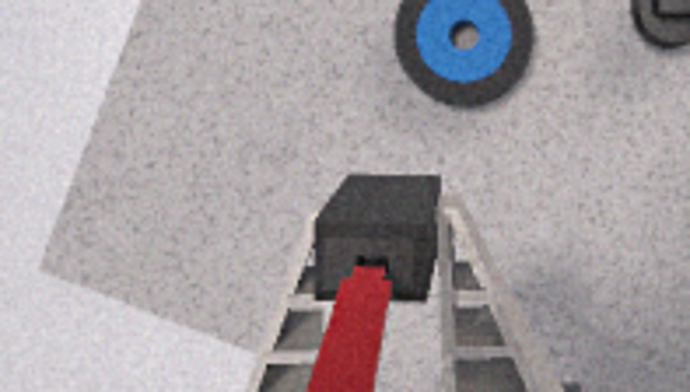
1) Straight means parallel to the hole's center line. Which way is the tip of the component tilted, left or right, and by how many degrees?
Left, 3 degrees

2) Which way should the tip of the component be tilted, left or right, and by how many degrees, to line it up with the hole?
Right, 3 degrees
